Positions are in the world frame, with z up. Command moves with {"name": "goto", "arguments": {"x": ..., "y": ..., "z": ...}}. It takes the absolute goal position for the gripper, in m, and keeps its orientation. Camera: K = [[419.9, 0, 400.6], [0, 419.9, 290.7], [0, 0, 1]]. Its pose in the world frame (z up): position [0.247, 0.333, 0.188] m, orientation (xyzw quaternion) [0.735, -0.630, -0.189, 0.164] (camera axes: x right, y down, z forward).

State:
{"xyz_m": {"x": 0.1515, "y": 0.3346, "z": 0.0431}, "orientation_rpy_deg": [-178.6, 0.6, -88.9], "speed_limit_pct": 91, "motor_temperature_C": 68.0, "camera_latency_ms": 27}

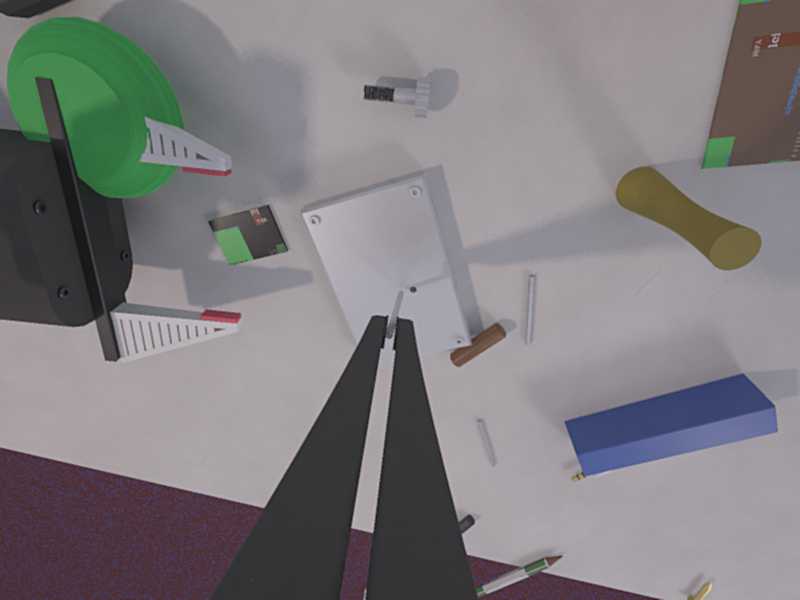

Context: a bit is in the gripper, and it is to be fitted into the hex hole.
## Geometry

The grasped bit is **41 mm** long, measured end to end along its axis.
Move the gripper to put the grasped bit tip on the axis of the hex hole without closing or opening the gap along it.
{"name": "goto", "arguments": {"x": 0.1523, "y": 0.3291, "z": 0.0431}}
